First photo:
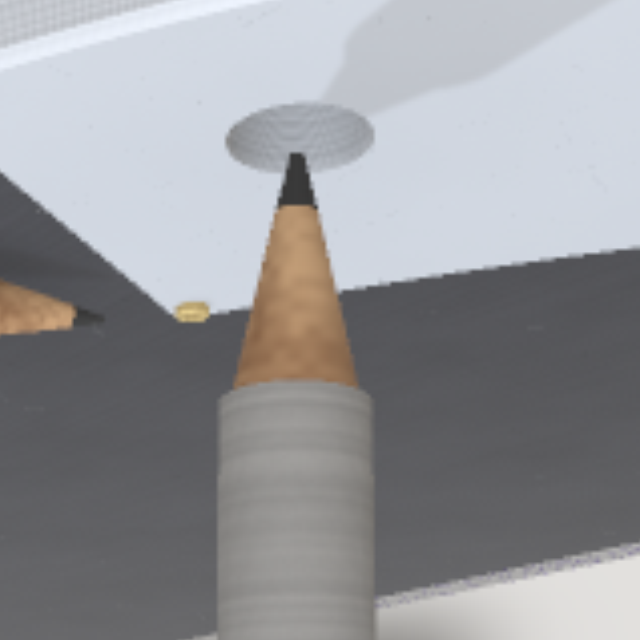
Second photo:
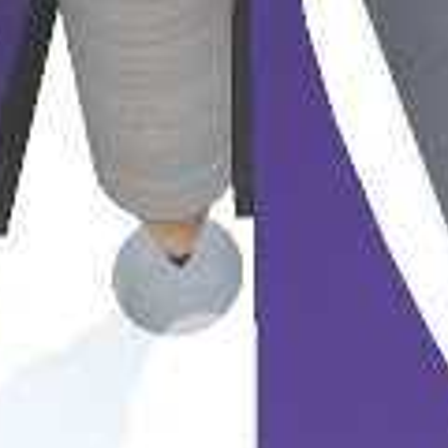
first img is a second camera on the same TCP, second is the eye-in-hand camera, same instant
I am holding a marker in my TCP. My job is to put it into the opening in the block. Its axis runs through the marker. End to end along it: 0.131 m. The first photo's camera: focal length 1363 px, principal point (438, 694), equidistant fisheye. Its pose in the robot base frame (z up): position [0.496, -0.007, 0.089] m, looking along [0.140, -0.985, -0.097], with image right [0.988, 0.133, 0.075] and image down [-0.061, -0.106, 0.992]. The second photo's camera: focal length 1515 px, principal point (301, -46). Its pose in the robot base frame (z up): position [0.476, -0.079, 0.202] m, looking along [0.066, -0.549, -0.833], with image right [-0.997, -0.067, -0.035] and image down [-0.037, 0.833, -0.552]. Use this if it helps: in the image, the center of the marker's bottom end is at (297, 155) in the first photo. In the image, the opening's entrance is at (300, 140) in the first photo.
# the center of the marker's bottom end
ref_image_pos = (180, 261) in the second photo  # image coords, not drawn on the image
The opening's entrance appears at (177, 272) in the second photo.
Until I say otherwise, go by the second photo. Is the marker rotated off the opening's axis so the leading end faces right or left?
Left

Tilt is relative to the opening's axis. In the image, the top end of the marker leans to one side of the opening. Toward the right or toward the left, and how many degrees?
Toward the right, 3°
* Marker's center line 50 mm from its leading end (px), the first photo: (296, 558)
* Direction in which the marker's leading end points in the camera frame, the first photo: [-0.02, -1.00, 0.08]
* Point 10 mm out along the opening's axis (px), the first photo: (303, 212)
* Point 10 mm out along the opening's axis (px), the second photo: (169, 244)

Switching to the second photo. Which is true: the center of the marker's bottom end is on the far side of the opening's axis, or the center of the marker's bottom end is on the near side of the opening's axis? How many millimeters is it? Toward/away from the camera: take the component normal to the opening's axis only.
Far side, 1 mm
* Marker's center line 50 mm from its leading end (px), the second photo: (157, 75)
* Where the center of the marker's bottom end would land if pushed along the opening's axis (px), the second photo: (181, 266)
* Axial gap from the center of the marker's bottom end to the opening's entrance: 2 mm
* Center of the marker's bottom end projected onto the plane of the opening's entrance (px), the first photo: (296, 144)
